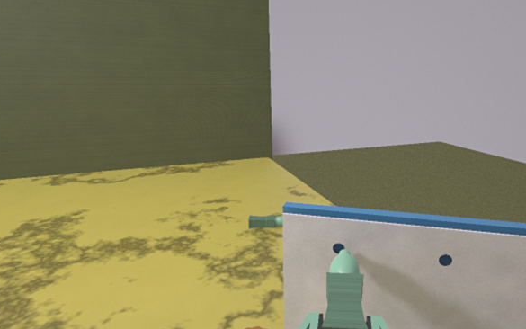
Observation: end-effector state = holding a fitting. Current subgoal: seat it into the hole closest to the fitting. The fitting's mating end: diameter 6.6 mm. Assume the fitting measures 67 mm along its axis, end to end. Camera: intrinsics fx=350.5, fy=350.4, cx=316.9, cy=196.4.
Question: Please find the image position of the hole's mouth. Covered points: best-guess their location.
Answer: x=338, y=248

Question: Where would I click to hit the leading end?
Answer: x=344, y=254

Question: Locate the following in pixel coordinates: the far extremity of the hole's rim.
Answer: x=337, y=253

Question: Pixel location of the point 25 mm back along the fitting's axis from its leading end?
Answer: x=344, y=279

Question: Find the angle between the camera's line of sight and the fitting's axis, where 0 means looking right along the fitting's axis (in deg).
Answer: 31.1

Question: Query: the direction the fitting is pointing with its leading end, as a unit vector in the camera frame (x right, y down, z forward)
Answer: [0.08, -0.37, 0.93]

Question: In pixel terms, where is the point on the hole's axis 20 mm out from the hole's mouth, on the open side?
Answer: x=333, y=265

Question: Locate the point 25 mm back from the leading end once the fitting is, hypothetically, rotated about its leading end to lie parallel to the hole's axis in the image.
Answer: x=338, y=277

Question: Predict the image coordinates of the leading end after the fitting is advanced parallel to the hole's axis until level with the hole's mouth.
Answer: x=345, y=249

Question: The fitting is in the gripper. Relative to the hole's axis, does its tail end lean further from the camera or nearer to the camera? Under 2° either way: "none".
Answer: none

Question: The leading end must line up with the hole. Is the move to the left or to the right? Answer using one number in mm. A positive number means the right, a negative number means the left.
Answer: -4.2

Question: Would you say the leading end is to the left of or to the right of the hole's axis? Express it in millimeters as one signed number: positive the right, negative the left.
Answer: 4.2

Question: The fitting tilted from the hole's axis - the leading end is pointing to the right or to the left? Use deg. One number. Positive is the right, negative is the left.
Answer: -7.1

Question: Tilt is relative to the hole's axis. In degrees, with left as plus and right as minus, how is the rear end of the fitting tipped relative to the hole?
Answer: -7.1°

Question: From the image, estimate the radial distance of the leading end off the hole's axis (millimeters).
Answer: 4.3
